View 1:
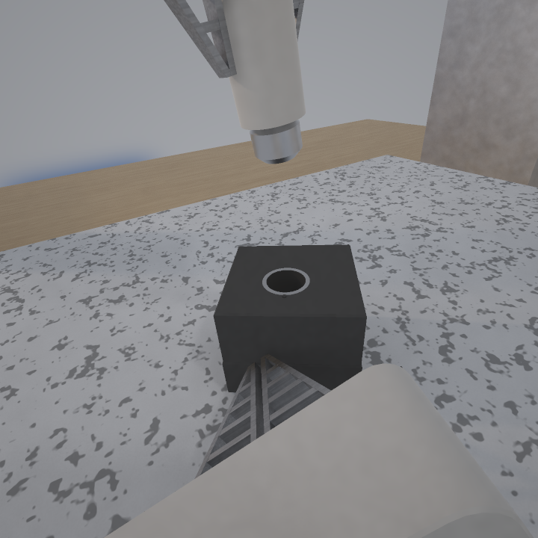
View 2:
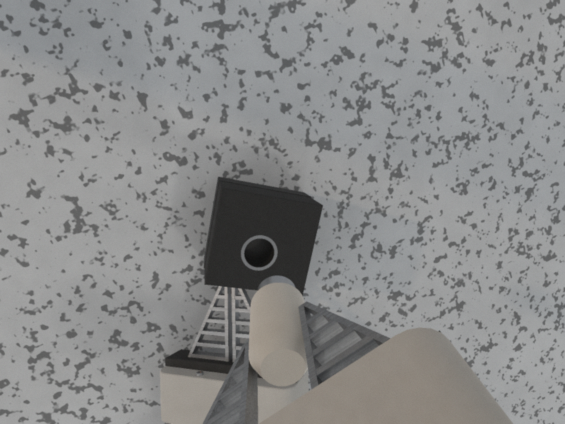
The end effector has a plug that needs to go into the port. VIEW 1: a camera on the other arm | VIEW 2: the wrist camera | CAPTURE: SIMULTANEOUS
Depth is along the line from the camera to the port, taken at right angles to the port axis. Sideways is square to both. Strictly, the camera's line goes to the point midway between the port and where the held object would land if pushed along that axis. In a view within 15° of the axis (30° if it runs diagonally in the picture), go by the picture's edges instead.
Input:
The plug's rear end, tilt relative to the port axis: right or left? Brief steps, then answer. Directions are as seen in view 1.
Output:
Leading end at (279, 157)
30 mm back along its center line: (263, 66)
If it were straight, that would be at (274, 63)
The difference has a component of 11.3 px left
At about 3.07 px/mm, that's 11.3 / 3.07 = 3.7 mm
Its rear end leans asin(3.7 / 30) = 7° that way, so its leading end points right
=> Left
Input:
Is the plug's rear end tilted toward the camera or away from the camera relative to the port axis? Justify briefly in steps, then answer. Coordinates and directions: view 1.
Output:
If it were straight, the plug would be seen about 77° from end-on
It's seen about 70° from end-on
Its rear end leans 77 - 70 = 7° toward the camera, so its leading end points away from the camera
=> Toward
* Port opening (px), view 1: (285, 280)
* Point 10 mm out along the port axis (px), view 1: (284, 262)
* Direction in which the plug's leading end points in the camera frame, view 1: [0.20, 0.76, 0.62]
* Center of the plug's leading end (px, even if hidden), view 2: (276, 290)
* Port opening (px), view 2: (259, 253)
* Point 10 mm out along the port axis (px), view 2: (261, 258)
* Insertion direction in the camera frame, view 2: [-0.21, -0.22, 0.95]
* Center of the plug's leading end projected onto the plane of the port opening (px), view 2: (259, 252)
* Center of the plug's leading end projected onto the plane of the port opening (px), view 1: (286, 280)
